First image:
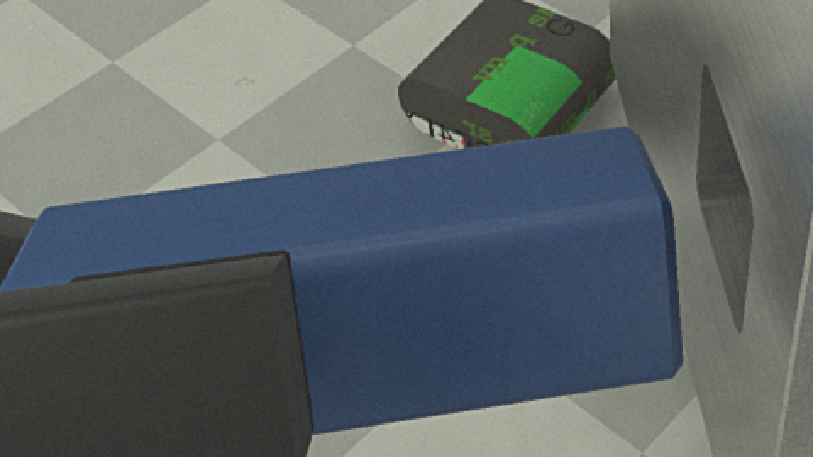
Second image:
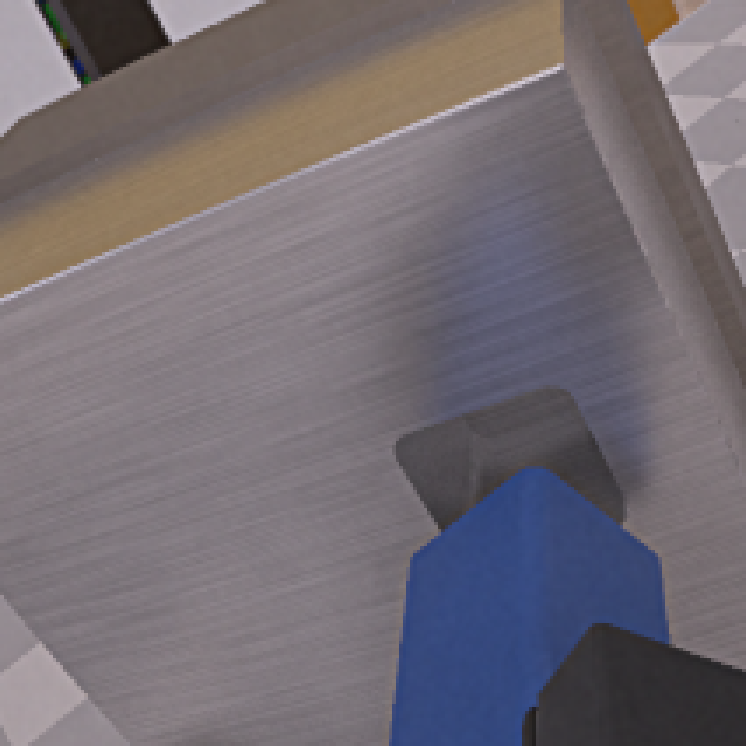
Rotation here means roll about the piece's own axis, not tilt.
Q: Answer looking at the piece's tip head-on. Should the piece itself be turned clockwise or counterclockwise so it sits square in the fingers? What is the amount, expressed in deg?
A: Clockwise, 18°

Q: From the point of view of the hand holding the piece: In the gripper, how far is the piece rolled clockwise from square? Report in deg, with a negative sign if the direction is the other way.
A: 18

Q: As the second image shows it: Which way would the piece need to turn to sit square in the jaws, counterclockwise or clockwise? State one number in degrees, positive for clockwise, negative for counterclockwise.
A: -18
